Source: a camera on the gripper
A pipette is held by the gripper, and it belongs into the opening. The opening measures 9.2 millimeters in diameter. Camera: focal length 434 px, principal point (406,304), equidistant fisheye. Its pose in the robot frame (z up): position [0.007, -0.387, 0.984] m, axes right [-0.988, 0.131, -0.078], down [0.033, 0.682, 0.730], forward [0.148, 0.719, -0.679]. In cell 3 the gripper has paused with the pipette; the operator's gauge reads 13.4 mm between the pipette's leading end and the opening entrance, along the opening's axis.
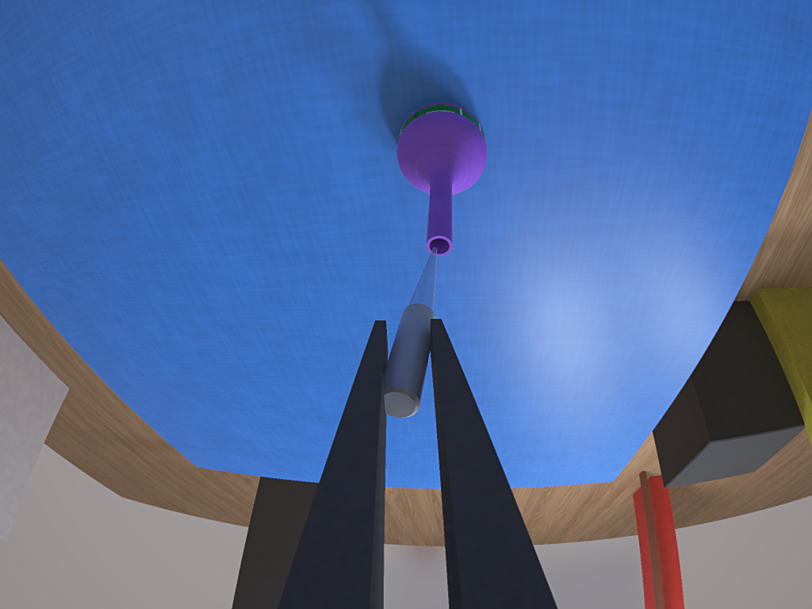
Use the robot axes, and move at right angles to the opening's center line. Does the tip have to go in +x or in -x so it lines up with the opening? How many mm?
-x, 0.8 mm
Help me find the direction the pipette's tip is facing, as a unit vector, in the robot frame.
[-0.04, 0.28, -0.96]
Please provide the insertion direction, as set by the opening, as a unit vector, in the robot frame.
[0.00, 0.00, -1.00]
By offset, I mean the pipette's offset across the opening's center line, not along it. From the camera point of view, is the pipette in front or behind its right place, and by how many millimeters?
In front, 9.4 mm
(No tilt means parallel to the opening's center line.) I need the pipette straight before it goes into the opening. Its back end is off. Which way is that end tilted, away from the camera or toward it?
Toward the camera.
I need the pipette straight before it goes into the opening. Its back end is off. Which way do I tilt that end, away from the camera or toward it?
Away from the camera.
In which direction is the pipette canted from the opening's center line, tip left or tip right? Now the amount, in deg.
Right, 4°
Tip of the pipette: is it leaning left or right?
Right.
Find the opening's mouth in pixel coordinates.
(439,246)
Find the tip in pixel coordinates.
(435,249)
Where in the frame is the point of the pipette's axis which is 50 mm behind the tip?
(419,313)
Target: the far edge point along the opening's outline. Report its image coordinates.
(439,253)
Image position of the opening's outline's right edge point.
(449,246)
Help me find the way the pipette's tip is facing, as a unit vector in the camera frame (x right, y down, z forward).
[0.15, -0.51, 0.84]
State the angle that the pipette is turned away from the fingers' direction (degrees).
10°
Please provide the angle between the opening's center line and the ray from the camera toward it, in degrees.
39°
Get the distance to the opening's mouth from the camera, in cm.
19.7 cm
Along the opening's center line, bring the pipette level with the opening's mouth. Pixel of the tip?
(435,229)
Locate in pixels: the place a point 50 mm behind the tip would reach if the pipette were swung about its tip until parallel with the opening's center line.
(430,344)
